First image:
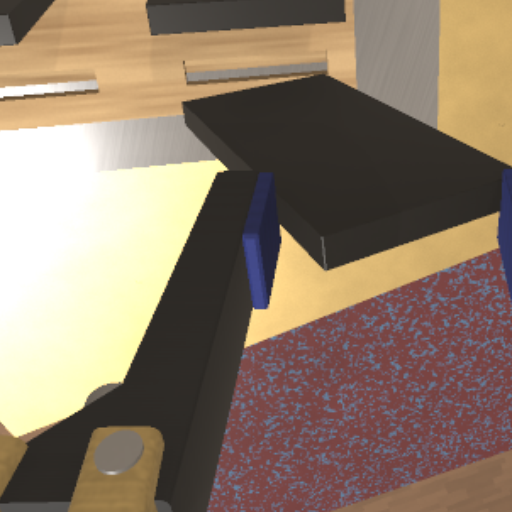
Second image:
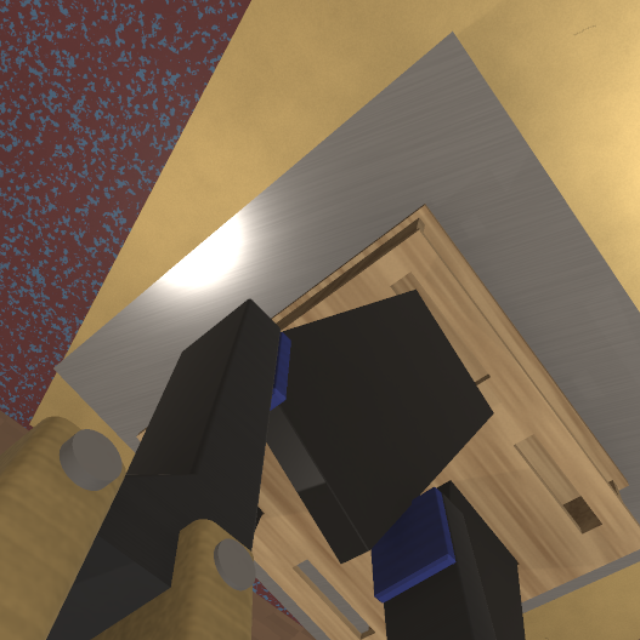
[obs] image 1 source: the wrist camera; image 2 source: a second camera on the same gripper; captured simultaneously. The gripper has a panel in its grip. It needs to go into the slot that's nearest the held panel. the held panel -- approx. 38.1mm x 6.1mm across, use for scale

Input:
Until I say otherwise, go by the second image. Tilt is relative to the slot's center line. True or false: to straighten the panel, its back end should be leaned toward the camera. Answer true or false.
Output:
false
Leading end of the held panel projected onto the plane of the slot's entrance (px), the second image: [447, 331]
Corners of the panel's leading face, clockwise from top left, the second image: [398, 301], [416, 289], [494, 413], [474, 423]
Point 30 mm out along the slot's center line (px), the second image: [438, 376]
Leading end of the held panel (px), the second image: [445, 356]
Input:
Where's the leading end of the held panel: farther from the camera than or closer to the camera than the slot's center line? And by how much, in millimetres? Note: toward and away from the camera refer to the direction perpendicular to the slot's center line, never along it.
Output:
Closer, 0.4 mm
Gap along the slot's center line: 18.0 mm
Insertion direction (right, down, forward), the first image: [-0.21, -0.46, 0.87]
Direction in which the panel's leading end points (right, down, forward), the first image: [-0.51, -0.29, 0.81]
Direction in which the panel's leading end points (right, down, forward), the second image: [0.43, -0.22, 0.88]
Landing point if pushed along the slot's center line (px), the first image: [255, 72]
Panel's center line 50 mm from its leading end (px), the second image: [370, 404]
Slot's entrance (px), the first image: [257, 67]
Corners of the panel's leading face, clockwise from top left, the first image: [181, 101], [323, 73], [326, 95], [185, 125]
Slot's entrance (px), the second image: [441, 332]
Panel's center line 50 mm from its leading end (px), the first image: [343, 157]
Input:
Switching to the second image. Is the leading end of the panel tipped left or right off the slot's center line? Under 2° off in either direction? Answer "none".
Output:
Right
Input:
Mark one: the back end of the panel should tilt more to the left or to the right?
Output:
right
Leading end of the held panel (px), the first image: [257, 98]
